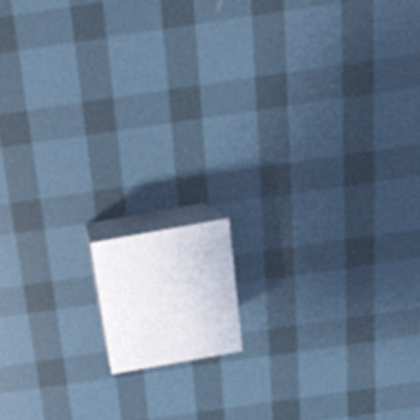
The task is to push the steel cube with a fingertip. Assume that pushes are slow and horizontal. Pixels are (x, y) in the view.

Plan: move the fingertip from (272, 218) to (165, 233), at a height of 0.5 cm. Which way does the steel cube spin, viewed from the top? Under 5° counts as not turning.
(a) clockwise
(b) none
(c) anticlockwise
c

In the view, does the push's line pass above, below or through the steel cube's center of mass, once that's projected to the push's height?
Above it
